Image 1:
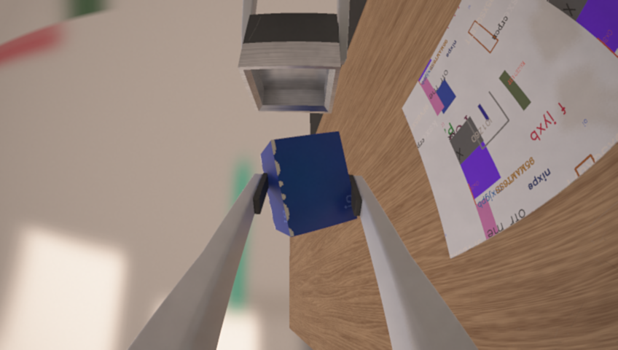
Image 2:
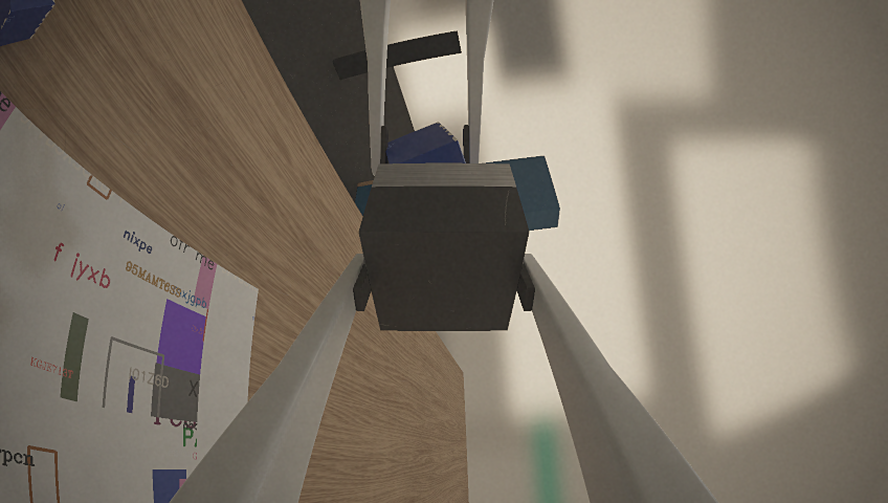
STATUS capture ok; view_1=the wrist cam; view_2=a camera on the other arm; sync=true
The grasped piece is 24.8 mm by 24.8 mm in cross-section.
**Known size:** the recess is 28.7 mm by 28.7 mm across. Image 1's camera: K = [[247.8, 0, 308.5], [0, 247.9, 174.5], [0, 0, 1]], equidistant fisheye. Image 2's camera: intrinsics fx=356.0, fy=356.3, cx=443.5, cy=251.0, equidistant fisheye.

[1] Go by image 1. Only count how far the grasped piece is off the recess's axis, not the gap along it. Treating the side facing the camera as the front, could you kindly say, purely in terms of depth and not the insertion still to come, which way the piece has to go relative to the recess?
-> Toward the front

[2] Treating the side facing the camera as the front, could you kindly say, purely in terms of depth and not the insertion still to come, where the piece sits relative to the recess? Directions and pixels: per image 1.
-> Behind it

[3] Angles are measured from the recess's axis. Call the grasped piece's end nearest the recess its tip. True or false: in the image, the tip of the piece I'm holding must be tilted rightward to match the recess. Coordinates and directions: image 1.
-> True

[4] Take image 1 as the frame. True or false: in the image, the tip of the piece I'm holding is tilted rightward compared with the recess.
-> False

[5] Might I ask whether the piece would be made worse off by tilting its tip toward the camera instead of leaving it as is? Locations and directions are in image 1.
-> Yes

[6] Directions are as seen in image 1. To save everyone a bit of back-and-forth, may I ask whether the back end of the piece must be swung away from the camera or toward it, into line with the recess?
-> Toward

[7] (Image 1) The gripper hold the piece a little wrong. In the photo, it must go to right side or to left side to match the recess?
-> Left side

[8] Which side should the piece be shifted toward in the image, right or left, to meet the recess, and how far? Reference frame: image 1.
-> Left, 2.9 mm
